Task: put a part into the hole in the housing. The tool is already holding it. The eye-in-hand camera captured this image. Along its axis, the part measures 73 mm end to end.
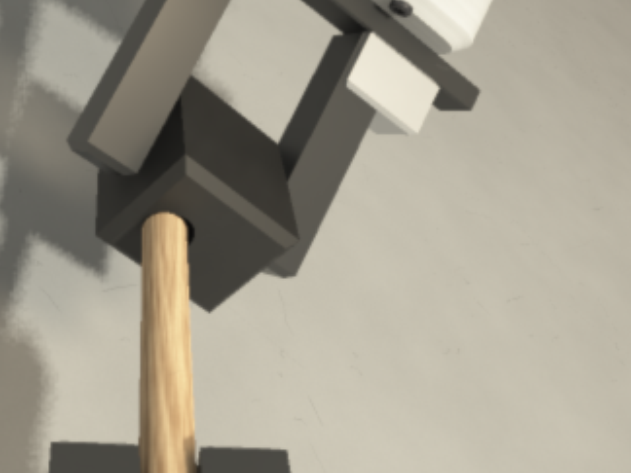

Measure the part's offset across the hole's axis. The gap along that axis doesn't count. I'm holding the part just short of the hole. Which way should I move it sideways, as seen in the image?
Right.
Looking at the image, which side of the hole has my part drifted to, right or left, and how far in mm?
Left, 1.3 mm
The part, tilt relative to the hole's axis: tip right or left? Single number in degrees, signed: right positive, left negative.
1
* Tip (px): [164, 230]
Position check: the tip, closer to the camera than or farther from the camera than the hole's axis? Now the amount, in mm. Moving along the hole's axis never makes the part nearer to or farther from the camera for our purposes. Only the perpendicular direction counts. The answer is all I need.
Closer, 1.8 mm
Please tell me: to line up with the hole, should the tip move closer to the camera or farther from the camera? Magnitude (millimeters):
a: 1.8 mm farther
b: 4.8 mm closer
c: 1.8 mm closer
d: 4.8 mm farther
a
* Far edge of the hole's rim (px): [172, 251]
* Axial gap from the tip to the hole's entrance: 1.5 mm
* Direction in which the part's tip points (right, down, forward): [0.00, -0.50, 0.86]
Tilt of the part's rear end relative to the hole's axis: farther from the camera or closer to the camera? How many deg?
Closer, 2°
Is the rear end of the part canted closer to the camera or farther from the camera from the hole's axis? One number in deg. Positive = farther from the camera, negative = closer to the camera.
-2
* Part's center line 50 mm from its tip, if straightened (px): [174, 455]
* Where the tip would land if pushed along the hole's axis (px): [163, 225]
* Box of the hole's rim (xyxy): [148, 214, 194, 251]
